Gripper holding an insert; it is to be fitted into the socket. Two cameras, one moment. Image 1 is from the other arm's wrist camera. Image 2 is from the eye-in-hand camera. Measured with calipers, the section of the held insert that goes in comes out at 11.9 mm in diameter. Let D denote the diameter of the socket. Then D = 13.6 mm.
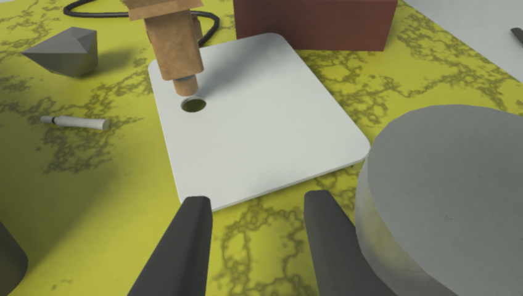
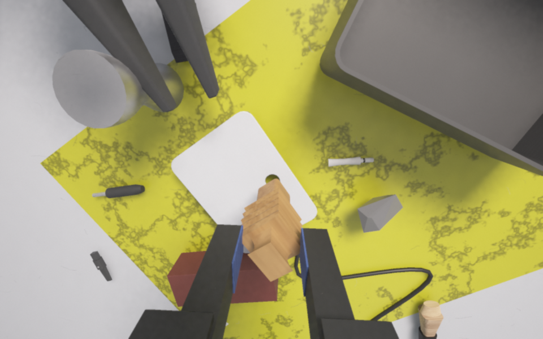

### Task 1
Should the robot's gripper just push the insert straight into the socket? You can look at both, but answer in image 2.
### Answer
No. Move the insert 0.0024 m to the left. Then push it straight in.
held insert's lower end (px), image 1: (187, 89)
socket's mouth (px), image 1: (193, 103)
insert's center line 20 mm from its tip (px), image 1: (178, 55)
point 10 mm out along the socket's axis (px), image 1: (190, 88)
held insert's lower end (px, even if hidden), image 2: (274, 185)
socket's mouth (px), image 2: (272, 181)
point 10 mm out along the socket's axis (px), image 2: (271, 185)
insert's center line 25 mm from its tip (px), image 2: (273, 199)
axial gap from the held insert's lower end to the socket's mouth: 0.0084 m
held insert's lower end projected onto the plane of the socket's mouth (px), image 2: (274, 182)
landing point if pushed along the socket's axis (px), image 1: (190, 102)
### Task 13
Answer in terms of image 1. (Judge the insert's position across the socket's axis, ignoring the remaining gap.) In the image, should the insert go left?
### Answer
No
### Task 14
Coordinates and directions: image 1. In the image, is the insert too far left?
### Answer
Yes
